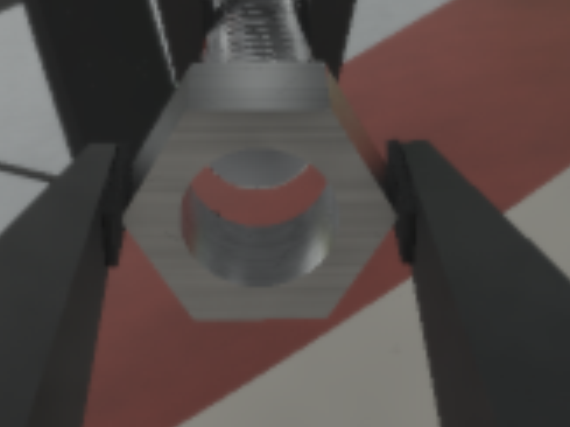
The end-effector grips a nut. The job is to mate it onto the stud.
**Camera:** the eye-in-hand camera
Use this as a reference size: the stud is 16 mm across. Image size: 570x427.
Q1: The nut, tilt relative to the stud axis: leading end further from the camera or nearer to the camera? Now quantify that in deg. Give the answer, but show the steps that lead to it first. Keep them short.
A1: Leading end at (258, 162)
10 mm back along its center line: (259, 203)
If it were straight, that would be at (259, 204)
The difference has a component of 0.2 px nearer to the camera
At about 8.01 px/mm, that's 0.2 / 8.01 = 0.0 mm
Its rear end leans asin(0.0 / 10) = 0° that way
Answer: 0°

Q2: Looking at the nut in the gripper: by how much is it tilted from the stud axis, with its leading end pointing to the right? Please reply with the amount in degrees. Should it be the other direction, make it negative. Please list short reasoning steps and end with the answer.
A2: Leading end at (258, 162)
10 mm back along its center line: (259, 203)
If it were straight, that would be at (259, 204)
The difference has a component of 0.1 px to the right
At about 9.19 px/mm, that's 0.1 / 9.19 = 0.0 mm
Its rear end leans asin(0.0 / 10) = 0° that way
Answer: 0
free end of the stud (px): (257, 136)
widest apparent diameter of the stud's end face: 118 px
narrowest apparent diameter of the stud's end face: 106 px
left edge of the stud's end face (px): (198, 136)
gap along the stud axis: 7.3 mm
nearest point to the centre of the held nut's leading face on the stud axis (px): (257, 162)
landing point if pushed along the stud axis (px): (258, 136)
